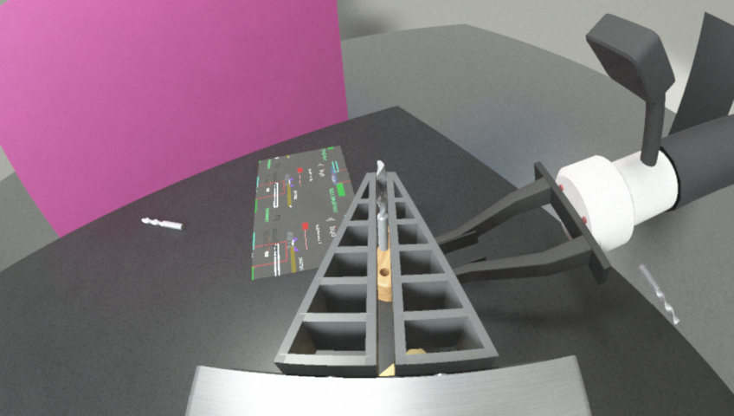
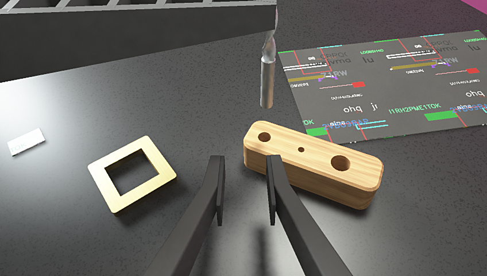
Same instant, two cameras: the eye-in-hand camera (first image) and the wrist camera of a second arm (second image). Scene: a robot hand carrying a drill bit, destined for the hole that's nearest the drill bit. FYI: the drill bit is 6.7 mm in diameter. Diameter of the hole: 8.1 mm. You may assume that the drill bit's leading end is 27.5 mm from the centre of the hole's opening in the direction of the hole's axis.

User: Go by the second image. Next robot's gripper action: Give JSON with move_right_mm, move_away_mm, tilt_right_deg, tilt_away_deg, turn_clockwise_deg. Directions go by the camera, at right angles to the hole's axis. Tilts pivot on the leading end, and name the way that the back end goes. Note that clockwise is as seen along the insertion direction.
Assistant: {"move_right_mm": -0.4, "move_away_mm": 0.1, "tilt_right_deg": 0, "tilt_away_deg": 0, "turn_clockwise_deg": 0}
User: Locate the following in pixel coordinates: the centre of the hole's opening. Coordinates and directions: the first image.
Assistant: [384, 272]
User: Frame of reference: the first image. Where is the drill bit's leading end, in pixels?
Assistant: [383, 248]
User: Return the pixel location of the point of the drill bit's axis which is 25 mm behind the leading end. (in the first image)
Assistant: [383, 222]
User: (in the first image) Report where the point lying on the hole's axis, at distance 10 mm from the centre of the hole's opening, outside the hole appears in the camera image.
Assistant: [384, 264]
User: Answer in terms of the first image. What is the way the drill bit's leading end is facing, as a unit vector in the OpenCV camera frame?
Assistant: [0.06, 0.73, 0.68]
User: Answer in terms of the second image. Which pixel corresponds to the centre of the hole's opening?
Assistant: [264, 137]
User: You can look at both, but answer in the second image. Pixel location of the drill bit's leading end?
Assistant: [266, 105]
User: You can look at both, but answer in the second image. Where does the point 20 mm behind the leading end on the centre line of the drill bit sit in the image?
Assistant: [267, 77]
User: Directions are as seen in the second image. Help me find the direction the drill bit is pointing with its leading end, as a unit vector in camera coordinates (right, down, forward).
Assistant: [0.02, 0.64, 0.77]
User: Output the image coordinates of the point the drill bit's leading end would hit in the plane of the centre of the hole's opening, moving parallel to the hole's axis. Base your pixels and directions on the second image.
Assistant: [265, 137]
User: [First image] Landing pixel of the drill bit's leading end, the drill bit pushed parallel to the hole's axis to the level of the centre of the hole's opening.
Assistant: [384, 271]
